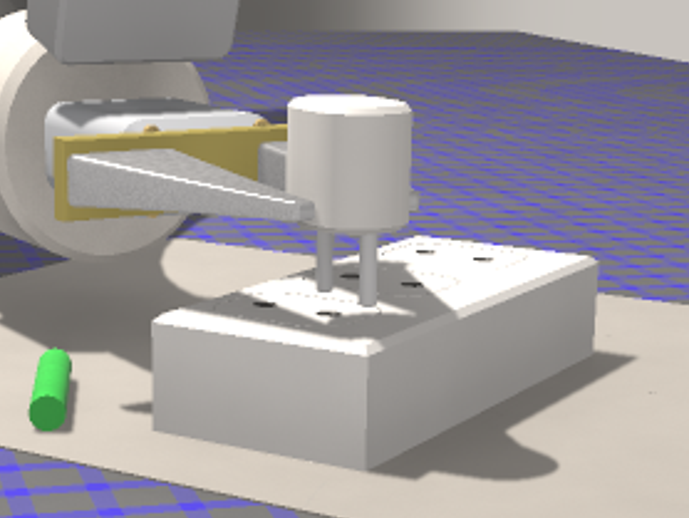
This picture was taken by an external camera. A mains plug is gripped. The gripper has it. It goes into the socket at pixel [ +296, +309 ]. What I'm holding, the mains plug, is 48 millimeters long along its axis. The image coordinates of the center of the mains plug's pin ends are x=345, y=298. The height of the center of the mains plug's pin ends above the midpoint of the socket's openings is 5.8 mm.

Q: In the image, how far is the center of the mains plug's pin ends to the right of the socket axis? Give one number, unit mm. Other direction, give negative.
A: +12.1

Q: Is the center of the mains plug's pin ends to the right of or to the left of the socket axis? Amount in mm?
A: 12.1 mm right

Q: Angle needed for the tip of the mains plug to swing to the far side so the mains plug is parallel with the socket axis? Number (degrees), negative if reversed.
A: 0

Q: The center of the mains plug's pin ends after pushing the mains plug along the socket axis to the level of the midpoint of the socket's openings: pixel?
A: x=345, y=321

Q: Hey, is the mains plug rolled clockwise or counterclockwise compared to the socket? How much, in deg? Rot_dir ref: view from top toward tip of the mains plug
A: 26° clockwise

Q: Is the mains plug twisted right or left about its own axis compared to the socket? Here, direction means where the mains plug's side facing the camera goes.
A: Left

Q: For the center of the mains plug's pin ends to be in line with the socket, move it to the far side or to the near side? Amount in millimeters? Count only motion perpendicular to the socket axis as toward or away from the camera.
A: Can't tell exactly from this view: probably between 6.0 mm to the far side and 19.0 mm to the far side. I'd look again from closer, or from another side.

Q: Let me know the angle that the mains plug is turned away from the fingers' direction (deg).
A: 90

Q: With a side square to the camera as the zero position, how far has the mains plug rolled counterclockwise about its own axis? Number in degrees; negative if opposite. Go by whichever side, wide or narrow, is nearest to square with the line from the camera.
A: +34
